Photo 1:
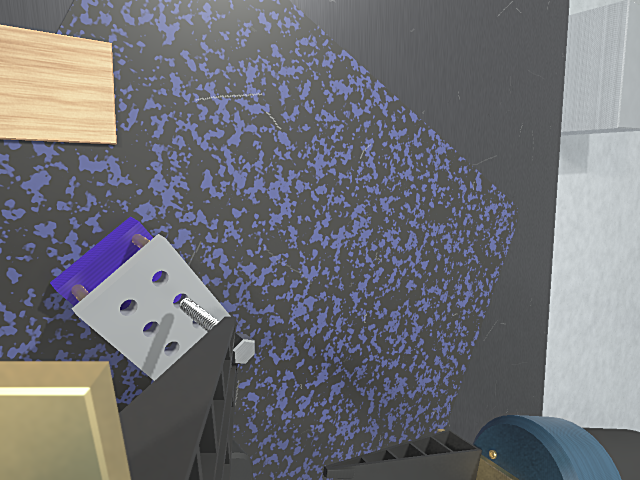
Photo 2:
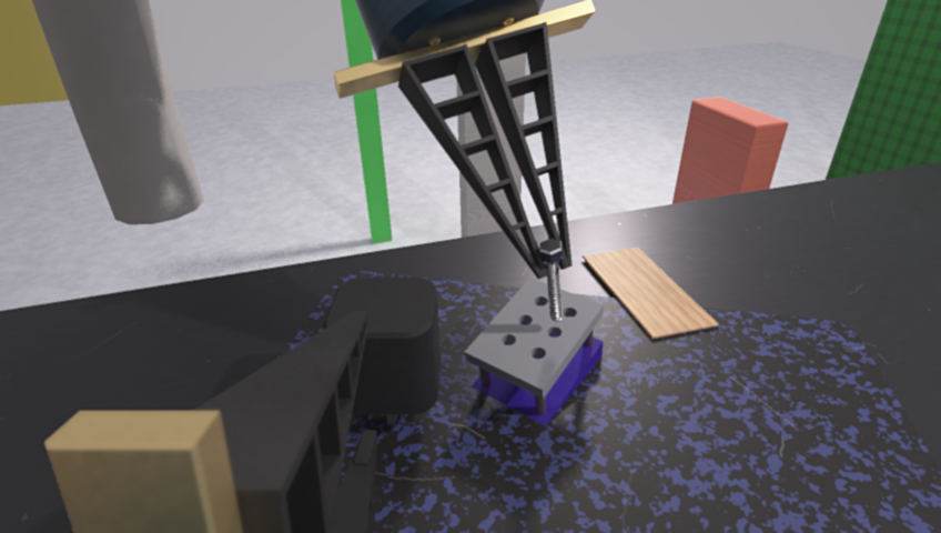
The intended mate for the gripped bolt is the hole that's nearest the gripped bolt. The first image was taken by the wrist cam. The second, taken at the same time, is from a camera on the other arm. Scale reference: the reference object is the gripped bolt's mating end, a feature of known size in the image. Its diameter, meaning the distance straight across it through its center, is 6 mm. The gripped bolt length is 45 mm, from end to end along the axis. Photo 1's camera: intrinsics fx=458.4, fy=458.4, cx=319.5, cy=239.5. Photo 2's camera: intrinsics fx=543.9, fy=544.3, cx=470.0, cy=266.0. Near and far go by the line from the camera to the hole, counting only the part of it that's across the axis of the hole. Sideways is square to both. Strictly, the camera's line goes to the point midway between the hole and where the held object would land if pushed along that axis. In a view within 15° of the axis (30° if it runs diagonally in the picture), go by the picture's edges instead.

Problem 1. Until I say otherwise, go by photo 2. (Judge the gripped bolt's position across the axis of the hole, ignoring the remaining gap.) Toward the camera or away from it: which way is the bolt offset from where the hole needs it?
Away
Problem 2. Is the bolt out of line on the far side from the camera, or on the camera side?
On the far side from the camera, 2.4 mm.
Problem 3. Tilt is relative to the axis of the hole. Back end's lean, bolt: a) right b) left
b
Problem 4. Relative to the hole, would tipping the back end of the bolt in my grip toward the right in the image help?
Yes
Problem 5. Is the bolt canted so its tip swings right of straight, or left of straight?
Right
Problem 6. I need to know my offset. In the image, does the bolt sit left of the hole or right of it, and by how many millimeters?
Right of it, 1.3 mm
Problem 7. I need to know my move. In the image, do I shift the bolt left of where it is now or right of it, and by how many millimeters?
Left of it, 1.3 mm
